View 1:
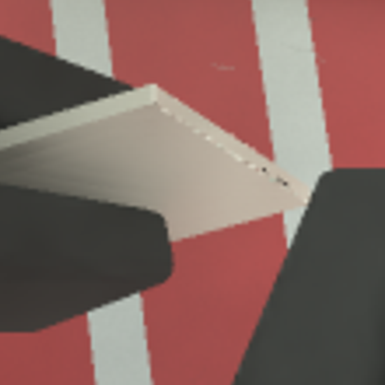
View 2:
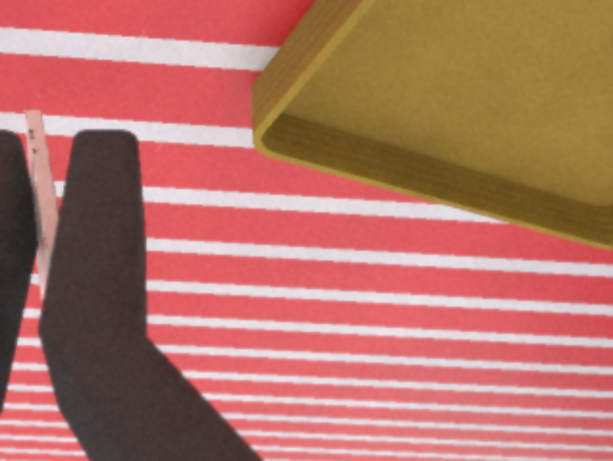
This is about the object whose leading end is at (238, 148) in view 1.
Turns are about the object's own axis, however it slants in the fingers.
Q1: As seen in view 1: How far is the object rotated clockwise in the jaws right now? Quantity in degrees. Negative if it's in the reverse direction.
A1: 15
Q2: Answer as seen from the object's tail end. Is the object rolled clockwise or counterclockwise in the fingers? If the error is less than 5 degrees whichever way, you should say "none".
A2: Counterclockwise
